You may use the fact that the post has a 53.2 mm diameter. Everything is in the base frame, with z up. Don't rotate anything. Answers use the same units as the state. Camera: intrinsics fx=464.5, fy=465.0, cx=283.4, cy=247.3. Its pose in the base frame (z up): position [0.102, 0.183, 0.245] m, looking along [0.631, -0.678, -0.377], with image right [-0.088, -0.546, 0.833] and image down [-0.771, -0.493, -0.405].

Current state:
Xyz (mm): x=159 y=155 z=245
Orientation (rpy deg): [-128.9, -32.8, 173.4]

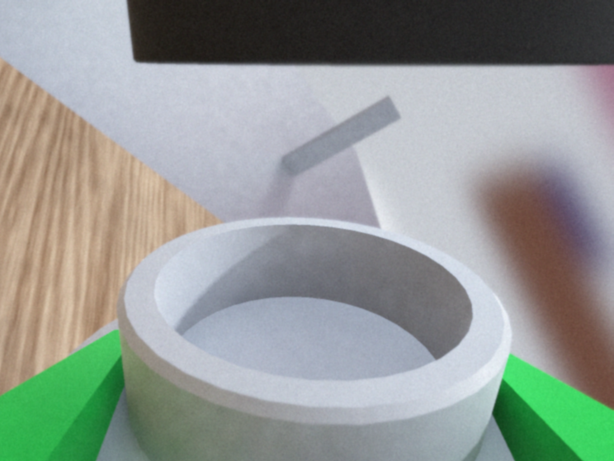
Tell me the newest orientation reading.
[-128.9, -32.8, 173.4]

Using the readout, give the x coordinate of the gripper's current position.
159

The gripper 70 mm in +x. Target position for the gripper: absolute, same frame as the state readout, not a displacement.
x=229 y=155 z=245
